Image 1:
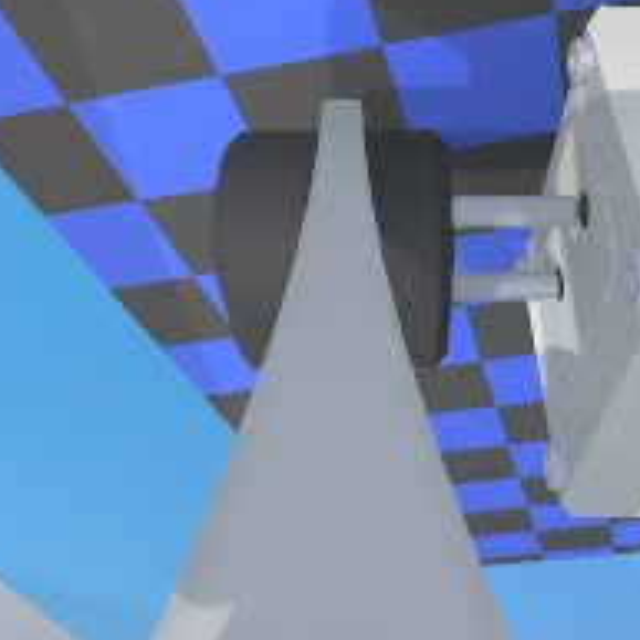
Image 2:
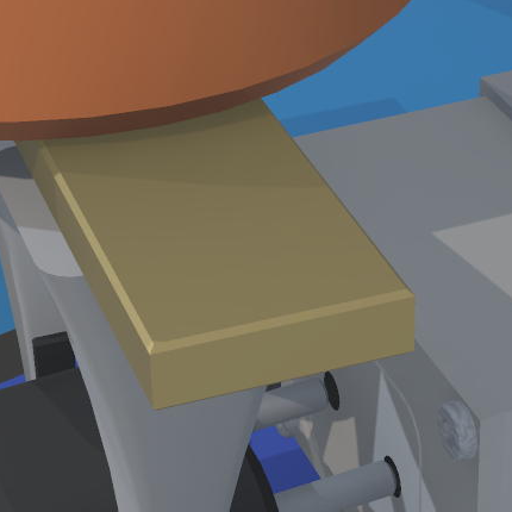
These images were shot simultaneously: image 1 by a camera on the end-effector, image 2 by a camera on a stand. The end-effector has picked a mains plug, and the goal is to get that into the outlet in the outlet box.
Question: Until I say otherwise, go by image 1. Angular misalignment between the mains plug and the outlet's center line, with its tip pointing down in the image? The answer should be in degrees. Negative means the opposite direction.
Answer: -1
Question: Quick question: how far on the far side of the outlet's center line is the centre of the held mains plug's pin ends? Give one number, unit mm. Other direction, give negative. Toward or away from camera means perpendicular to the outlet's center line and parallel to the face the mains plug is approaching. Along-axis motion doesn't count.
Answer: -0.1
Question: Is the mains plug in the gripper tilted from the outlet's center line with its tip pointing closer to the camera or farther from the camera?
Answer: Closer
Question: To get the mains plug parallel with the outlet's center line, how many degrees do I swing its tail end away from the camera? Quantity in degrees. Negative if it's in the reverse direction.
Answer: -3
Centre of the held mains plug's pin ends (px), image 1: [566, 249]
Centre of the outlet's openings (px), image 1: [571, 249]
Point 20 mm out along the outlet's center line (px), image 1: [436, 248]
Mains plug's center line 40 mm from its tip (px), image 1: [295, 253]
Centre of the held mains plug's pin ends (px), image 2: [355, 433]
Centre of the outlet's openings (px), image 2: [361, 432]
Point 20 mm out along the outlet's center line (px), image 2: [210, 471]
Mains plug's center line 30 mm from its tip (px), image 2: [131, 503]
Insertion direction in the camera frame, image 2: [0.94, -0.21, 0.26]
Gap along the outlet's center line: 0.7 mm
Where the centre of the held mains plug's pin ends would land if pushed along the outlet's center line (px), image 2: [361, 431]
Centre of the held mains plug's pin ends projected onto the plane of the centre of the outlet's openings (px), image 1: [571, 249]
